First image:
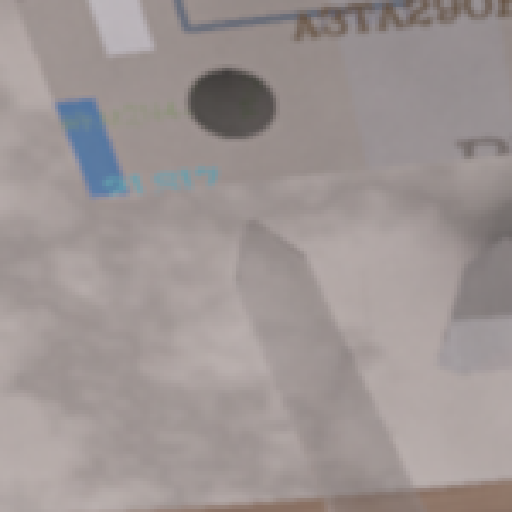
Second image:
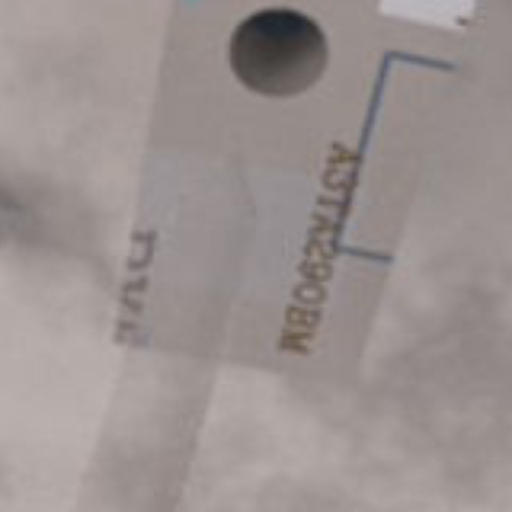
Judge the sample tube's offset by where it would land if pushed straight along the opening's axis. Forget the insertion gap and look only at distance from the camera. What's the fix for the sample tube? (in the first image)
Move it toward the camera.
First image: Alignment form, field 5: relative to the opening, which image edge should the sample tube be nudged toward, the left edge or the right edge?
Left edge
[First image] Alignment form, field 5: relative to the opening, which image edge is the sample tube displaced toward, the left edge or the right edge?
Right edge
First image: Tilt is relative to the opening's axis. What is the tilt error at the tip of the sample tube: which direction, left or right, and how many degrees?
Left, 23.0°
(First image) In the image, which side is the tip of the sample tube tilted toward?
Left
